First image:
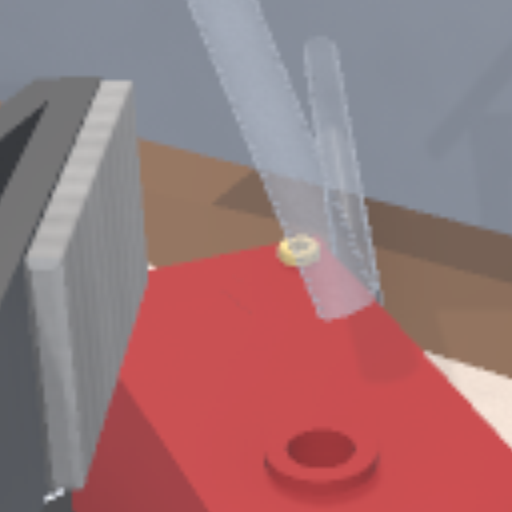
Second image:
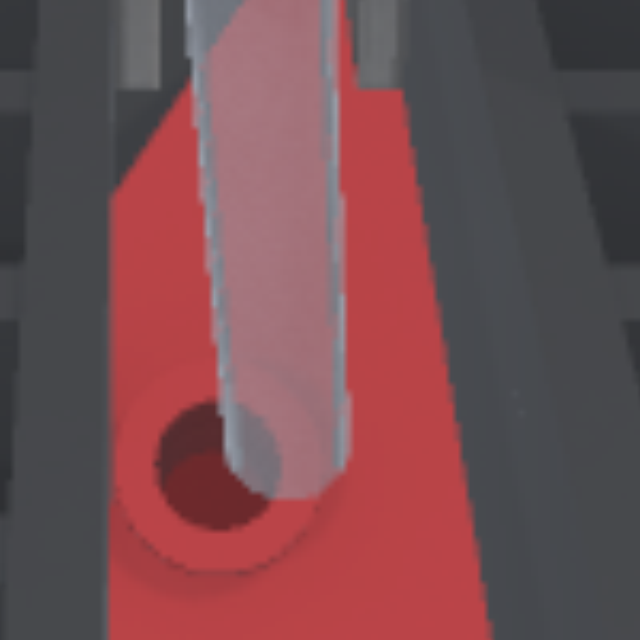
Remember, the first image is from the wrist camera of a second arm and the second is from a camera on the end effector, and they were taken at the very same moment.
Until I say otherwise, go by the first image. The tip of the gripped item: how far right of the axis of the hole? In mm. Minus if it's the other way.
3.5
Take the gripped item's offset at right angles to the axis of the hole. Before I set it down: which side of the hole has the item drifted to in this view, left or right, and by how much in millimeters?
Right, 3.5 millimeters
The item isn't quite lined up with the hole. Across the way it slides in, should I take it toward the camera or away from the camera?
toward
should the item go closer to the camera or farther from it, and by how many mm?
closer to the camera, 3.0 mm
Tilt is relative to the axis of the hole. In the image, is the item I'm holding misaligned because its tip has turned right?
Yes
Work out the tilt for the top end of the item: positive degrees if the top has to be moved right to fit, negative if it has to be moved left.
+22°
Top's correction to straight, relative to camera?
10° toward the camera.
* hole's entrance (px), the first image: [321, 448]
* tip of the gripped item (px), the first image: [347, 304]
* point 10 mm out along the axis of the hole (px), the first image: [321, 387]
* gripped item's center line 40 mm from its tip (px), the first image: [237, 37]
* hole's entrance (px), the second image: [218, 464]
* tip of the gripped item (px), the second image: [287, 444]
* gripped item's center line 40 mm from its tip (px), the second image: [264, 73]
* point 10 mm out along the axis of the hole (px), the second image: [220, 446]
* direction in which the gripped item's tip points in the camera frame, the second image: [0.07, 0.74, 0.67]
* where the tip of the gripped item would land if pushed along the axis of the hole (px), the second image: [276, 483]
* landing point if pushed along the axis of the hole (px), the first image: [346, 436]
